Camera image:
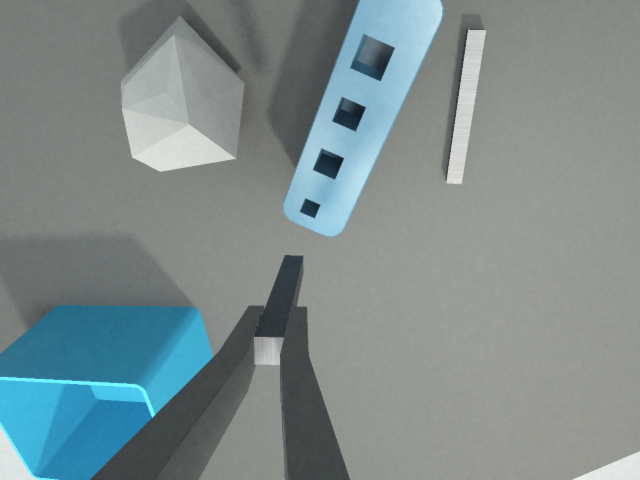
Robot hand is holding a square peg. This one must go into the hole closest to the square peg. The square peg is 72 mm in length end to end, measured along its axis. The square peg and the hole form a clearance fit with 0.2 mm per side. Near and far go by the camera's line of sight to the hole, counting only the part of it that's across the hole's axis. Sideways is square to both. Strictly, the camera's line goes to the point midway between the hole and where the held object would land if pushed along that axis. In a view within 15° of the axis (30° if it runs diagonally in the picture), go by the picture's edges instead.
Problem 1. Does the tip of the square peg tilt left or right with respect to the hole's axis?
Left
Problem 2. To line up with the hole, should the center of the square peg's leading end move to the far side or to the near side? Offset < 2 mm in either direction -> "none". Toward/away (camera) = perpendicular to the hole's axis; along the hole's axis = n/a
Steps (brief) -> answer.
Tip at [294, 264], hole at [310, 208]
Gap along the axis ≈ 39.0 mm
Pushed straight in, it lands at [313, 223]
Its miss has a component of 12.0 px to the far side
Scale that way ≈ 1.85 px/mm
Offset = 12.0 / 1.85 = 6.5 mm
=> Near side
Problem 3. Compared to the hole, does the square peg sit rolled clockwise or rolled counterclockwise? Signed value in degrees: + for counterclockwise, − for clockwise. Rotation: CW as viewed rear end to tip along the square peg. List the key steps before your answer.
Across its tip, its midline runs from [284, 264] to [303, 264]
Matched to the hole, that would run from [285, 260] to [302, 267]
So it's rolled about 22° counterclockwise
=> 22
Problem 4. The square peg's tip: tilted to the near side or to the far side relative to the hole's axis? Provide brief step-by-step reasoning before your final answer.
Tip at [294, 264]
50 mm back along its center line: [279, 314]
If it were straight, that would be at [256, 346]
The difference has a component of 33.8 px to the near side
At about 2.47 px/mm, that's 33.8 / 2.47 = 13.7 mm
Its rear end leans asin(13.7 / 50) = 16° that way, so its tip points to the far side
=> Far side
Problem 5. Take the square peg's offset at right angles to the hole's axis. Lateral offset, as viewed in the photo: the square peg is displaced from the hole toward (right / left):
Right
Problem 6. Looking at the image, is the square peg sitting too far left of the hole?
No
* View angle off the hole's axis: 27°
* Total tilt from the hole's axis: 16°
